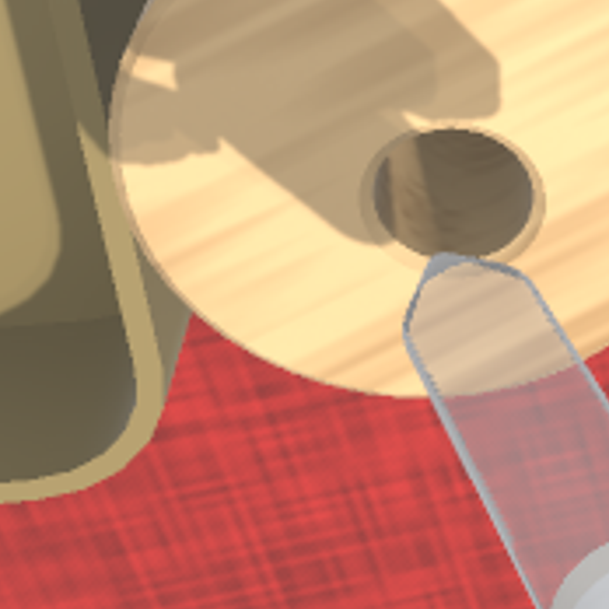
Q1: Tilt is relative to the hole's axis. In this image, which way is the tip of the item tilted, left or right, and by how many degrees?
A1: Left, 16 degrees
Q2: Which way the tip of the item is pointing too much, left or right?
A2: It points too much to the left.
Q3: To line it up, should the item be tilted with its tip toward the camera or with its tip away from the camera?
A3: Tilt it 5° with its tip toward the camera.
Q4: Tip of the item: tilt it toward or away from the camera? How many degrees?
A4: Toward, 5°
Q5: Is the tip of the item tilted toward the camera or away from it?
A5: away
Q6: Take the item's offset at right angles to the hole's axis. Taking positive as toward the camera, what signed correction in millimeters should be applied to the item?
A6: +0.7 mm
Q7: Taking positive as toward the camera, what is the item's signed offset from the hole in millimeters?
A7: -0.7 mm
